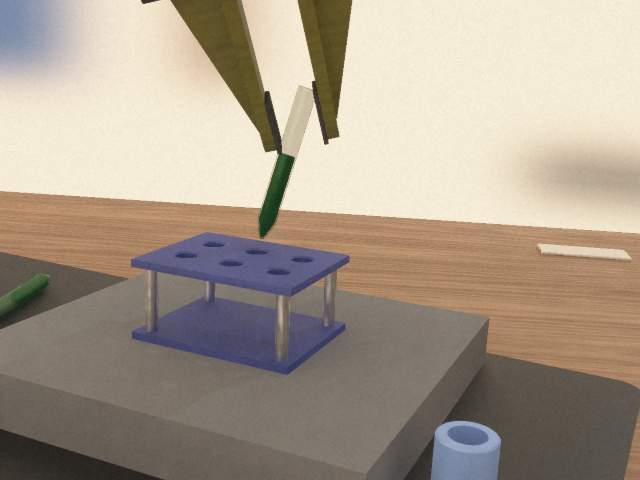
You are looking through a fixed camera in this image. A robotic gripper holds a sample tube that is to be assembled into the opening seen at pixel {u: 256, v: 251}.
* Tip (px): (261,238)
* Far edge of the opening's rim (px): (256,248)
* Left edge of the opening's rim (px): (245,251)
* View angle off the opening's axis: 75.0°
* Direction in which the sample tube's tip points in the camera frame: [-0.31, 0.93, 0.20]
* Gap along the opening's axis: 2.3 mm
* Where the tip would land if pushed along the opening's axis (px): (261,243)
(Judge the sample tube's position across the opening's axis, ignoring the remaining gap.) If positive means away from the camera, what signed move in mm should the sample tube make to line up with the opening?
-12.6 mm
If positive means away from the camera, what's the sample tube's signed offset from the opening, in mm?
+12.6 mm
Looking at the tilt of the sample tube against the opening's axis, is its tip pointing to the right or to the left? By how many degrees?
15.1° left
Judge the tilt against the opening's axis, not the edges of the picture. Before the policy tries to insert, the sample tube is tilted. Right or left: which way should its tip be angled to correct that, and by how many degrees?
Right, 15.1 degrees
